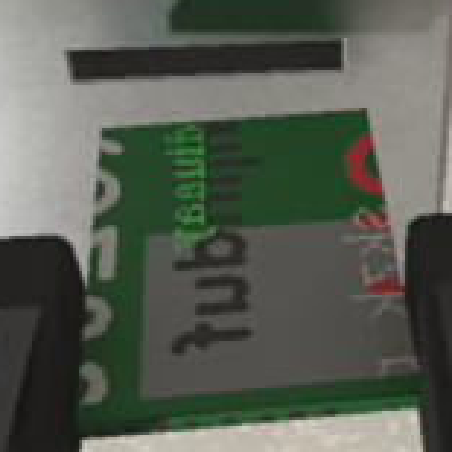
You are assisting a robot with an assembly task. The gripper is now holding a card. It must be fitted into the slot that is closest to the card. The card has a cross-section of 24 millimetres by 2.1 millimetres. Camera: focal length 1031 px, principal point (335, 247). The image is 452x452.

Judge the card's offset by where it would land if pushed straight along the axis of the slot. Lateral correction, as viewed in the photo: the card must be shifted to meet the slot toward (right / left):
Left

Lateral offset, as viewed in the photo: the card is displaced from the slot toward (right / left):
Right

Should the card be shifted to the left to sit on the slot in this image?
Yes

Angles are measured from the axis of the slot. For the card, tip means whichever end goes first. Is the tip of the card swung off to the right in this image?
No.

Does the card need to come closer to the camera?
Yes.

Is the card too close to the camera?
No.

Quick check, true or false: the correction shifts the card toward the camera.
True

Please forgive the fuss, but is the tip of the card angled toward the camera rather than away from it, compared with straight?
Yes
